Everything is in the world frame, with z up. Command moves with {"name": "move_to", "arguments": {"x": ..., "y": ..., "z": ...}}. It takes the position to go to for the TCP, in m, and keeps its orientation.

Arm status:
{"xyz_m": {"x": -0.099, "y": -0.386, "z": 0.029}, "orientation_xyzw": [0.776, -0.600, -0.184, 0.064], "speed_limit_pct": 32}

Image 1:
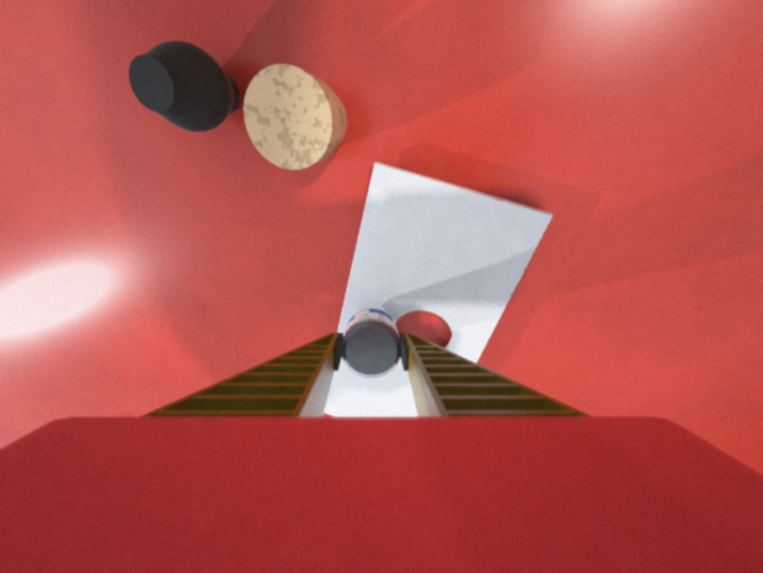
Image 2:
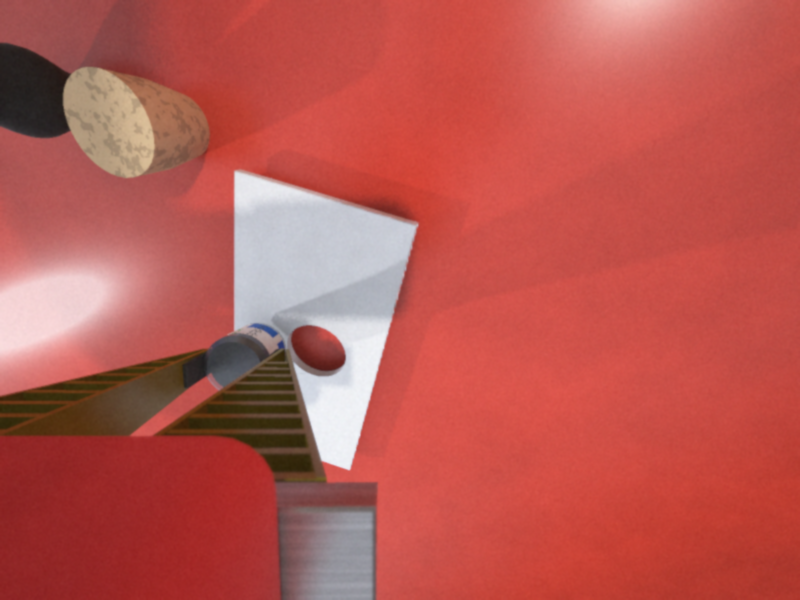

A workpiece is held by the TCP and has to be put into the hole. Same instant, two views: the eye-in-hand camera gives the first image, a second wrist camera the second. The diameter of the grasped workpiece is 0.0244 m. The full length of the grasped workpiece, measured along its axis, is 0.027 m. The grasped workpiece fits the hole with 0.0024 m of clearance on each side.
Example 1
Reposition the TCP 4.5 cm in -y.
{"name": "move_to", "arguments": {"x": -0.099, "y": -0.431, "z": 0.029}}

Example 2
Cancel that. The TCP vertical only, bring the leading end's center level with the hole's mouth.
{"name": "move_to", "arguments": {"x": -0.099, "y": -0.386, "z": 0.023}}
